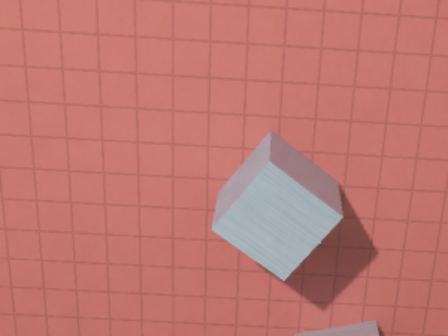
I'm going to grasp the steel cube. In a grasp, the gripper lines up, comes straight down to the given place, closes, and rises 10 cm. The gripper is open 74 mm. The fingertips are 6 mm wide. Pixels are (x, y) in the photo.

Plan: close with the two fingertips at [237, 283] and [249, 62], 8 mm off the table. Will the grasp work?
No
